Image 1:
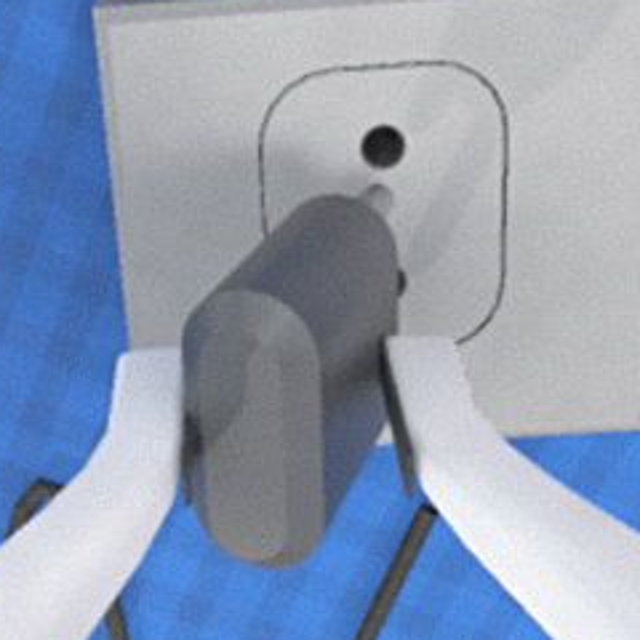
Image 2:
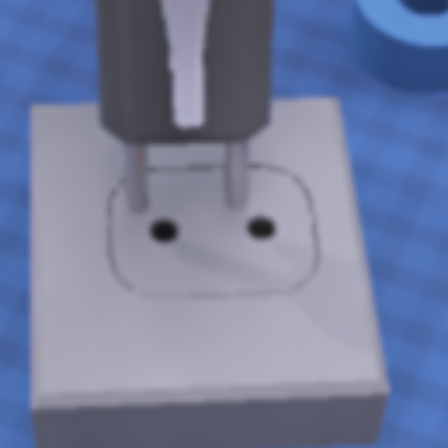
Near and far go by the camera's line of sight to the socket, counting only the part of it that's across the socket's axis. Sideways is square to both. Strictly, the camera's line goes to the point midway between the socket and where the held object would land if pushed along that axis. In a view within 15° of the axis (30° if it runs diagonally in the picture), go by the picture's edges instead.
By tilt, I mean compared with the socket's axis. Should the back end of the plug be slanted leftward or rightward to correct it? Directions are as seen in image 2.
It should be slanted rightward.
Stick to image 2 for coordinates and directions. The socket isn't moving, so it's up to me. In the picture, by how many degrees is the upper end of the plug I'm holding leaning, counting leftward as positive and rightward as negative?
3°
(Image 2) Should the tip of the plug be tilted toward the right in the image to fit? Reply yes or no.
no
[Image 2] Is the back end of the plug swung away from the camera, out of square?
Yes
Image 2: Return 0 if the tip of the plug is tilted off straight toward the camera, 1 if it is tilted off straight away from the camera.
0
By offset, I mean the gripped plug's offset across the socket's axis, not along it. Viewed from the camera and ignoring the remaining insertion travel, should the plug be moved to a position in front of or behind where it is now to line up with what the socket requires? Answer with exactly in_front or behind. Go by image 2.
in_front
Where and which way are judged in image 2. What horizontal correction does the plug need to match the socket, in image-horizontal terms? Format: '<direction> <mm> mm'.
right 5.3 mm
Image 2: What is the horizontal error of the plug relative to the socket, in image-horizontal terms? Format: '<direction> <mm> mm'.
left 5.3 mm
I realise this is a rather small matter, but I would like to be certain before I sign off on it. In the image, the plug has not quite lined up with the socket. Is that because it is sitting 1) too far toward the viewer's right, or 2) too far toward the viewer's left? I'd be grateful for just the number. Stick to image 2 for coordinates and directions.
2
